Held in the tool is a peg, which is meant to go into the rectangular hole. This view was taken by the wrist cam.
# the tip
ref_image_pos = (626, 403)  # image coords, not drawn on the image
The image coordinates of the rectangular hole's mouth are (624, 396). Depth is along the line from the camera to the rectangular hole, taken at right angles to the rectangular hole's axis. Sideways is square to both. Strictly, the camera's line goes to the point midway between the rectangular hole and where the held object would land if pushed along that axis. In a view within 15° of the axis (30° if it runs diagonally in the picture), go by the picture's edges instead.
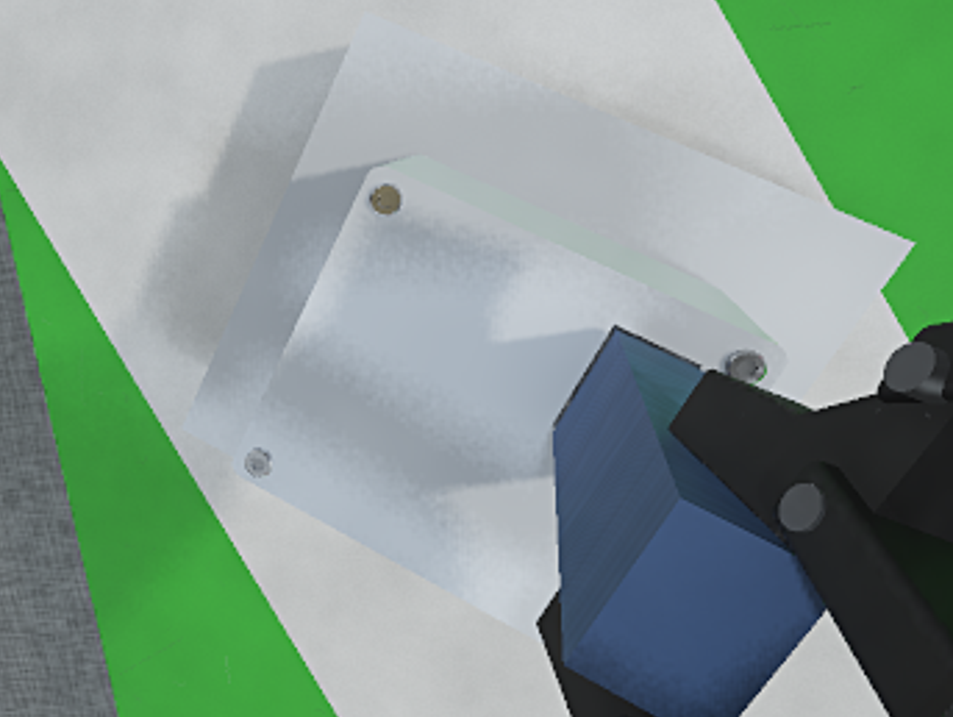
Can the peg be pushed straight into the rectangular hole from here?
Yes. It's lined up and straight, so push it straight in.
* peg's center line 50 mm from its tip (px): (660, 509)
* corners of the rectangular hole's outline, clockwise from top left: (614, 324), (702, 365), (634, 467), (551, 425)
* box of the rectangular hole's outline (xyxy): [551, 324, 702, 467]
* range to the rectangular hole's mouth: 18.8 cm
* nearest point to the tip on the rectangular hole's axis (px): (626, 404)
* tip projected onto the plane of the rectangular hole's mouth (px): (624, 396)
